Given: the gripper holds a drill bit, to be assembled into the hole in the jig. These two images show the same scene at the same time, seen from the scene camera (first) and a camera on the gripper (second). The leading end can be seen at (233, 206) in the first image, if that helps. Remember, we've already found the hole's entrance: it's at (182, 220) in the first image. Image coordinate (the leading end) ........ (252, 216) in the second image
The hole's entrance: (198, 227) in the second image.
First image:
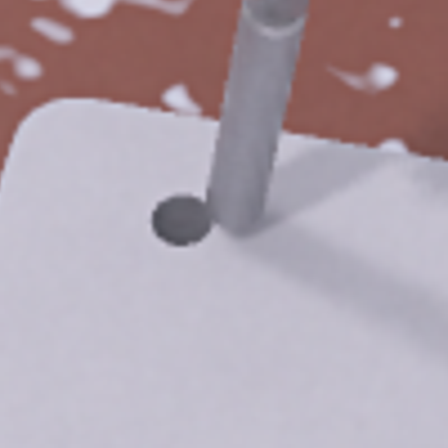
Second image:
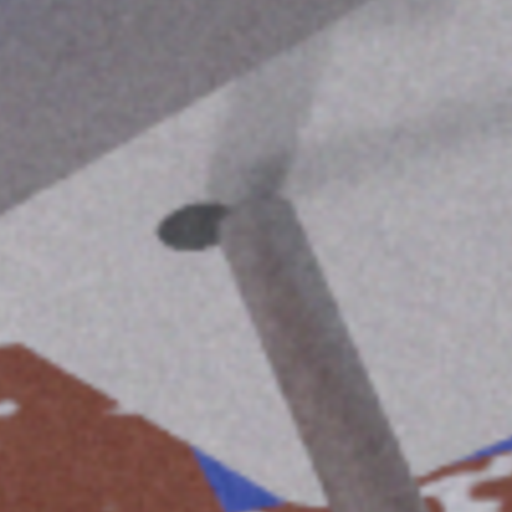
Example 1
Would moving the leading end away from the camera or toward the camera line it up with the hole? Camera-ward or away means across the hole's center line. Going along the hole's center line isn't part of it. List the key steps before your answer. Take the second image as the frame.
The second image: leading end at (252, 216), hole at (198, 227)
The first image: leading end at (233, 206), hole at (182, 220)
Let g be the gap along the axis, d the offset away from the second image's camera, and s the offset to the right in the second image
s ≈ 3.7 mm
In the second image it looks 0.0 mm out along the axis: 0.81 g + 0.58 d - 0.01 s = 0.0
In the first image it looks 0.8 mm out along the axis: 0.57 g - 0.57 d - 0.6 s = 0.8
Solving: g = 2.2 mm, d = -3.1 mm
Answer: away
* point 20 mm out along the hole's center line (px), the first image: (170, 88)
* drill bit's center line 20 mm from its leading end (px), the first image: (256, 94)
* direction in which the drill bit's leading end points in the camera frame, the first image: [-0.15, 0.40, 0.90]
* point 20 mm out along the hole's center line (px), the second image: (240, 469)
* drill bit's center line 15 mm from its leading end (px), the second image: (326, 388)
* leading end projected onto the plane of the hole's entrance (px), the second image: (247, 190)
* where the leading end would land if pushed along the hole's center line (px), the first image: (234, 220)
